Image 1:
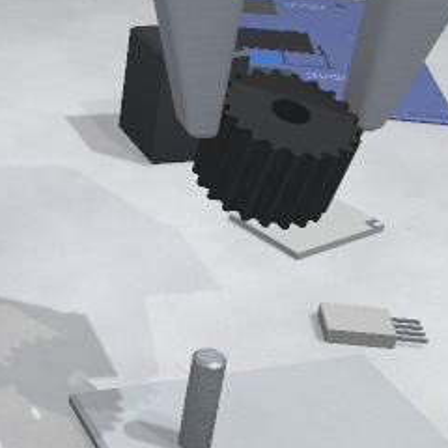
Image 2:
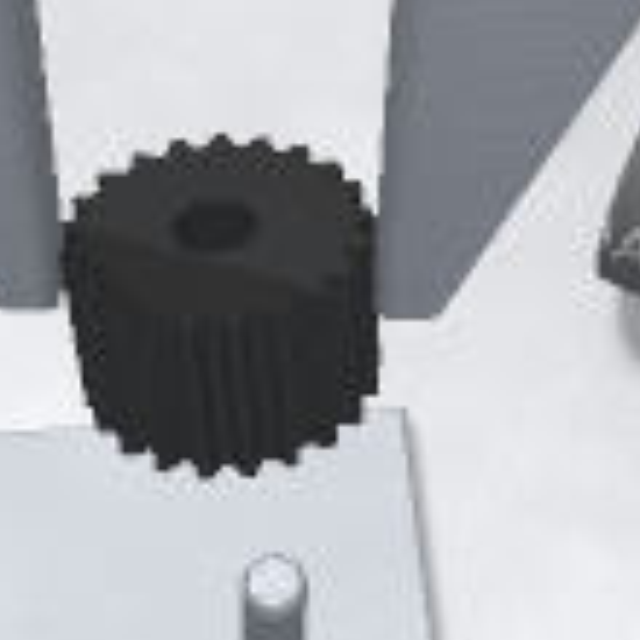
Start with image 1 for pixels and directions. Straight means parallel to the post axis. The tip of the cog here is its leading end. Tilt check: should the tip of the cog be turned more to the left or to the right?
right
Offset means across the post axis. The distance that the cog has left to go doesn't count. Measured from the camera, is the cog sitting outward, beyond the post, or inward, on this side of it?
Outward
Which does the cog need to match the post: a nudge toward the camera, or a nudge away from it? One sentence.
It needs a nudge toward the camera.
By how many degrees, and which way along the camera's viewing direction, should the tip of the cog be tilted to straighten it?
10.9° toward the camera
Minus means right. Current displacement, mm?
-3.0 mm
